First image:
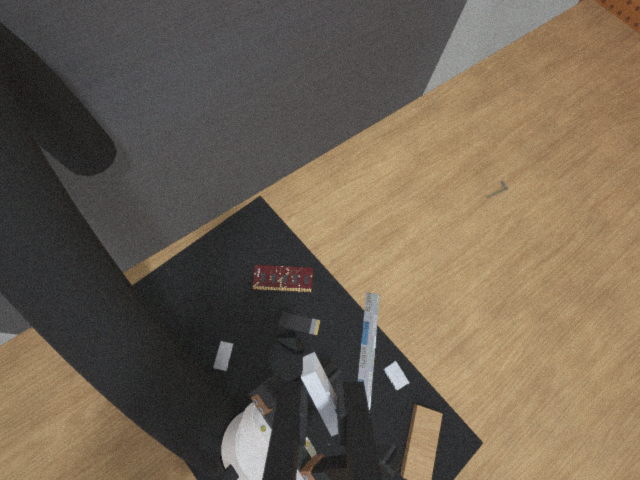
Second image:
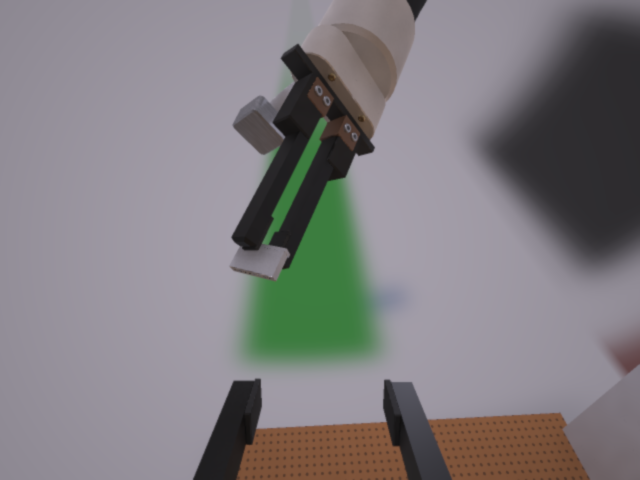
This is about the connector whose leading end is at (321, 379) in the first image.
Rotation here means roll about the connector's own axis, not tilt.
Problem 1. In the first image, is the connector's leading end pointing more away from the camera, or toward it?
Away
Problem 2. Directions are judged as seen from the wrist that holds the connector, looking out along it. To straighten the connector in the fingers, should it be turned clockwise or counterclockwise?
Clockwise
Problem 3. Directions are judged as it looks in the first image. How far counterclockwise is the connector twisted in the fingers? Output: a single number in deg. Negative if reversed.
25
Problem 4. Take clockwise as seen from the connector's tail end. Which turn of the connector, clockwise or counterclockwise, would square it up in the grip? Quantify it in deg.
Clockwise, 25°
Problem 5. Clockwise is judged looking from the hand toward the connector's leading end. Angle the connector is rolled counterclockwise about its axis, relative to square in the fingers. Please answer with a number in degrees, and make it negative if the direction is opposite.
25
